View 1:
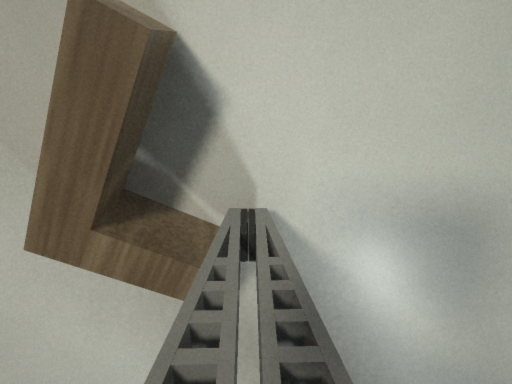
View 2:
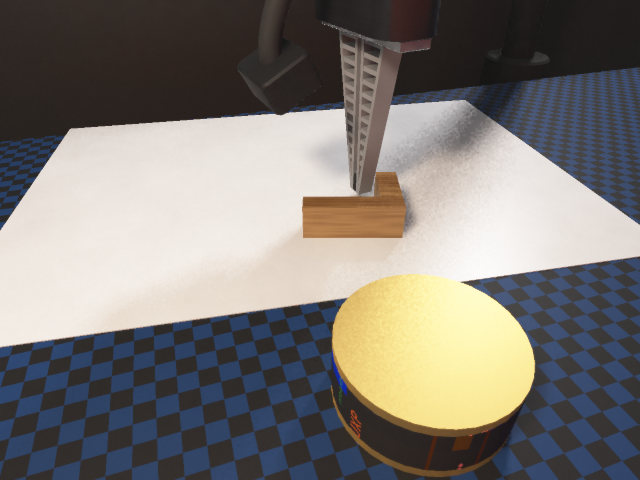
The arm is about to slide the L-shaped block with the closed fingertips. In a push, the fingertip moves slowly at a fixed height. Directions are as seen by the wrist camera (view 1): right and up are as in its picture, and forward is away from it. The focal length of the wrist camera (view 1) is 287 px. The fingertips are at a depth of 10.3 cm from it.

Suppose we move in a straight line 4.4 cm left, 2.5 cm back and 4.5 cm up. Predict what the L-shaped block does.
It slides, and turns counterclockwise by about 35° (seen from above).
